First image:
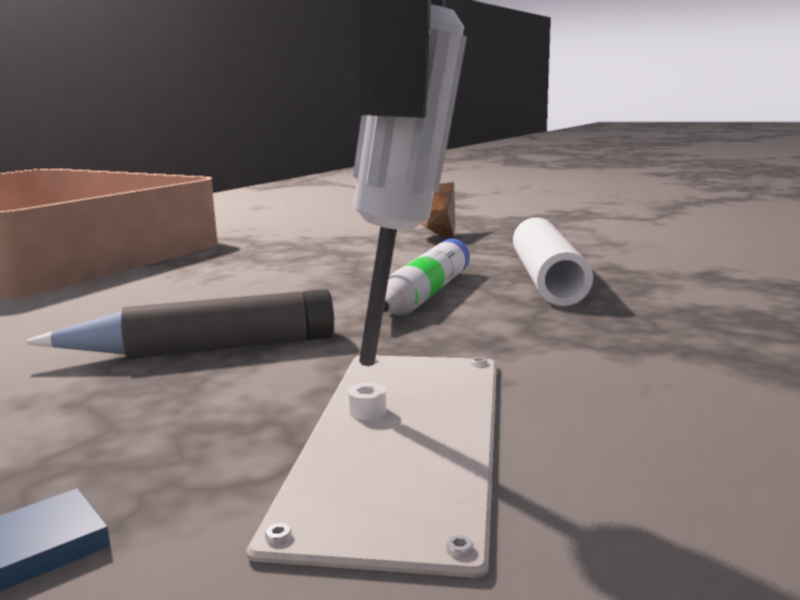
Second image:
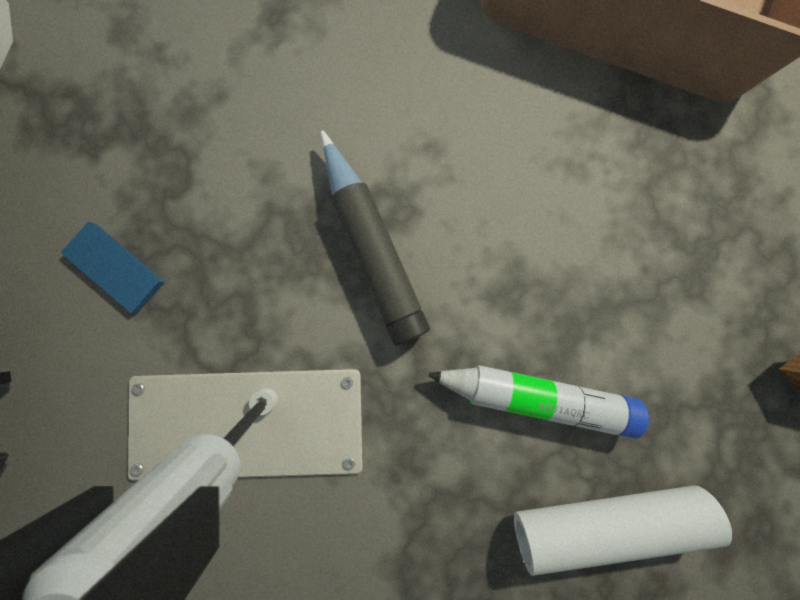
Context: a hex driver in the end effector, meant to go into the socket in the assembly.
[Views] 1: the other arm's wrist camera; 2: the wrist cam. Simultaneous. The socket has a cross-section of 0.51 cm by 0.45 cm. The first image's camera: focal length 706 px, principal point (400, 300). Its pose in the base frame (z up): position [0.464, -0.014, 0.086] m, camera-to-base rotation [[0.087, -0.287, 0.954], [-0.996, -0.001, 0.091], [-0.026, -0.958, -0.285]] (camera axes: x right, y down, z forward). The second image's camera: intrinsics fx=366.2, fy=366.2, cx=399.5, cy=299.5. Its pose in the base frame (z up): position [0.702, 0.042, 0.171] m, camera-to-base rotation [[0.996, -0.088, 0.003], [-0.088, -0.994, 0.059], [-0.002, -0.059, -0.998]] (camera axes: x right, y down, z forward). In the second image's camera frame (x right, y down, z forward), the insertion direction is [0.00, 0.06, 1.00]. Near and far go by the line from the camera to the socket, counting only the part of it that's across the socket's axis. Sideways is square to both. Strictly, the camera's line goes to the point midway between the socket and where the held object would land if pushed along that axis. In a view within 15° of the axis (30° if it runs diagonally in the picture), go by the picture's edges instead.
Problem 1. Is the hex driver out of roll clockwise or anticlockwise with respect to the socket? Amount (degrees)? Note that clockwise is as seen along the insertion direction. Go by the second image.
2 deg clockwise
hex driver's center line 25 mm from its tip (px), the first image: (380, 276)
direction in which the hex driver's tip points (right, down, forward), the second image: [0.00, -0.13, 0.99]
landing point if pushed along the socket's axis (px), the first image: (367, 386)
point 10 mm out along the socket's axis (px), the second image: (251, 408)
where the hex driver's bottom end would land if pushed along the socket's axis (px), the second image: (266, 402)
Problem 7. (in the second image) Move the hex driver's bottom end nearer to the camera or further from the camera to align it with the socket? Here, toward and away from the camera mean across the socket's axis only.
further
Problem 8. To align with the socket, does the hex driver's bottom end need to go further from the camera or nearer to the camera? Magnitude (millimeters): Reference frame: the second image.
2 mm further
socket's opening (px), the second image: (260, 403)
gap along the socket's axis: 7 mm
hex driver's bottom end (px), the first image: (366, 363)
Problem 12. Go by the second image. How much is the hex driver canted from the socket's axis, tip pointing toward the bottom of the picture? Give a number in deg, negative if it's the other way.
-10
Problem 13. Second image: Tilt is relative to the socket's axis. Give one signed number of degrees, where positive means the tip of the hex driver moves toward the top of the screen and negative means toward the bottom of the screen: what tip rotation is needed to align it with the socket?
-10
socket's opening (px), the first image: (366, 390)
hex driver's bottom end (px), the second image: (261, 405)
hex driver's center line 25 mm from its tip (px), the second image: (234, 435)
